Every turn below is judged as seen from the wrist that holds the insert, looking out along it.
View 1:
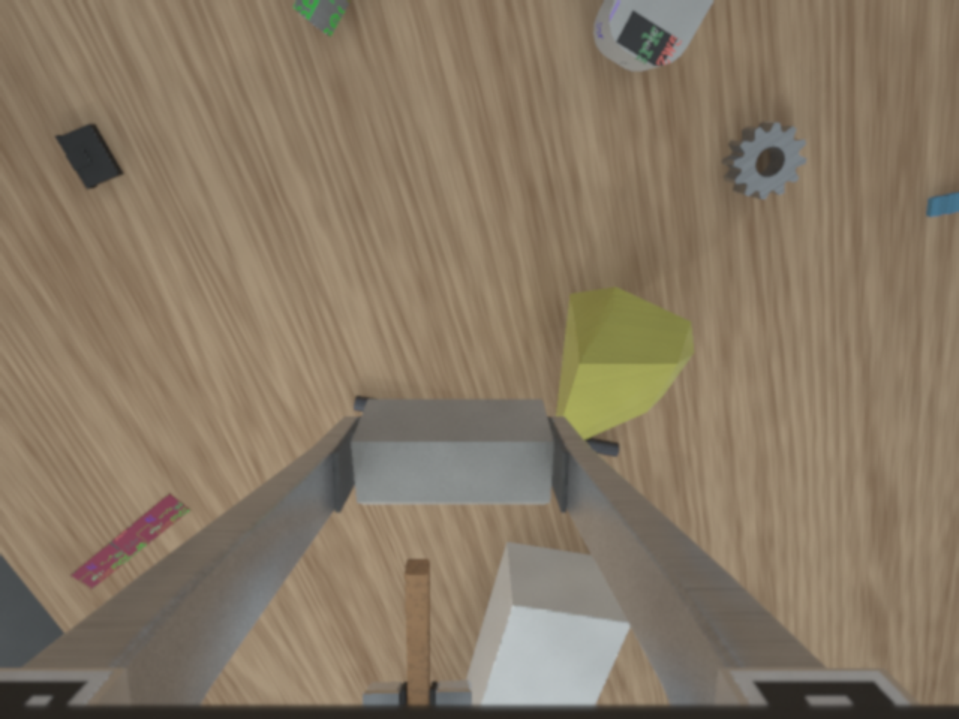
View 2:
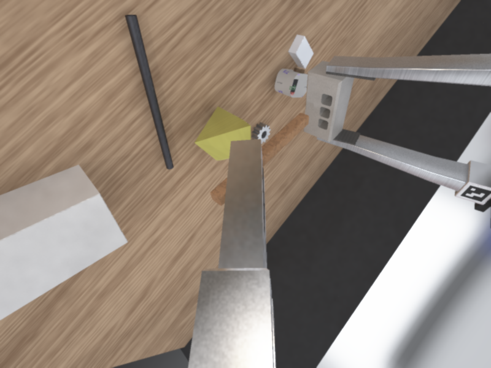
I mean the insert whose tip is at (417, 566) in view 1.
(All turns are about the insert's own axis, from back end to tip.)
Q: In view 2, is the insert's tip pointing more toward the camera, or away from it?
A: Away

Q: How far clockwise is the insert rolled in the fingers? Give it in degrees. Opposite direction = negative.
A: 0
